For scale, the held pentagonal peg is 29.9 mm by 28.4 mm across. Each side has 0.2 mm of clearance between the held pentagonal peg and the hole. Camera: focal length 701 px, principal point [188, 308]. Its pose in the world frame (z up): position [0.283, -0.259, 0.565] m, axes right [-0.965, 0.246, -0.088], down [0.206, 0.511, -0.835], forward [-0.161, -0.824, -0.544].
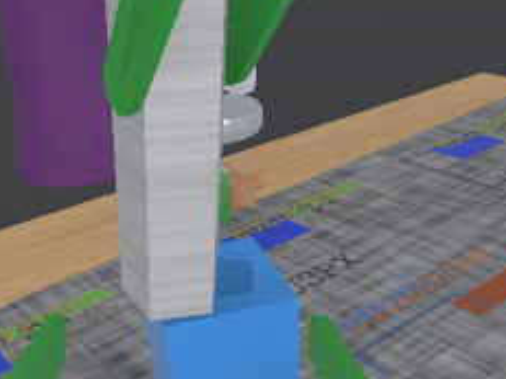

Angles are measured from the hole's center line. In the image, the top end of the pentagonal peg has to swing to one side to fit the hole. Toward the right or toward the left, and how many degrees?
Toward the left, 5.4°
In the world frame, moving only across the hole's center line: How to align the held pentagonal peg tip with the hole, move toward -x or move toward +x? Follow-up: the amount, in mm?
-x, 14.3 mm
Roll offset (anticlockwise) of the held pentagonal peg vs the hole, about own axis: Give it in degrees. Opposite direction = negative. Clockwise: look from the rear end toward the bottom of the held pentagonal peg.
-2.2
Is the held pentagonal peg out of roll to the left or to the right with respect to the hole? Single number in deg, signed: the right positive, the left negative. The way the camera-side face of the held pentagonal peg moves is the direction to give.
-2.2
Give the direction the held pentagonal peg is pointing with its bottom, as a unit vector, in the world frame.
[0.08, -0.10, -0.99]
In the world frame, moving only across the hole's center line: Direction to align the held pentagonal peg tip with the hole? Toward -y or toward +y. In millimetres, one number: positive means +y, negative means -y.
-6.8
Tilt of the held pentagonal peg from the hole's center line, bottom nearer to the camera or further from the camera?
further
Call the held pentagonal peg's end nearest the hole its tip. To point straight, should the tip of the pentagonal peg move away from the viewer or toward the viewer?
toward
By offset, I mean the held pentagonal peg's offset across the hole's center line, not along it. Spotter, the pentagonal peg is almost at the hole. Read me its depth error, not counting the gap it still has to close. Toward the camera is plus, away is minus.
+9.5 mm
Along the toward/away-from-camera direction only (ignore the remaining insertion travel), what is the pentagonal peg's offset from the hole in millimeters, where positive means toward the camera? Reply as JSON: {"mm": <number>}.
{"mm": 9.5}
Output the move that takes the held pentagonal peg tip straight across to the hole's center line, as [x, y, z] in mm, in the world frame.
[-14.3, -6.8, 0.0]
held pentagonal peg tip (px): [173, 291]
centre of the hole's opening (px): [212, 277]
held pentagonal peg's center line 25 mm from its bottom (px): [172, 220]
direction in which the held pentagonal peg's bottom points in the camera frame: [-0.01, 0.79, 0.61]
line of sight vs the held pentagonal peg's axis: 54.0°
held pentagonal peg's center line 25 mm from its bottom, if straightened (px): [164, 217]
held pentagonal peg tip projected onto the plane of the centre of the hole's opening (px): [173, 297]
